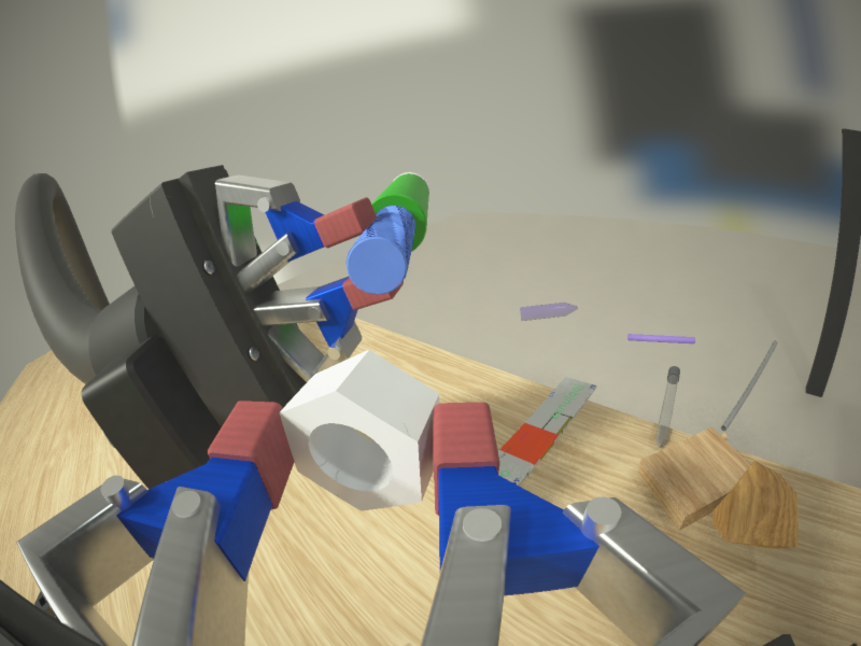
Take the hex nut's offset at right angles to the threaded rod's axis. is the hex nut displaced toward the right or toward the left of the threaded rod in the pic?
toward the right
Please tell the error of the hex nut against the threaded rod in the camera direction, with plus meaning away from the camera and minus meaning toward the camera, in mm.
+18 mm
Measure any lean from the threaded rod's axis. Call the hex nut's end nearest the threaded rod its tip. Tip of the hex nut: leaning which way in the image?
Right
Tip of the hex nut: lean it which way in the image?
Left
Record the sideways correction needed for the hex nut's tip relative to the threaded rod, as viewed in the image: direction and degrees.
Left, 14°
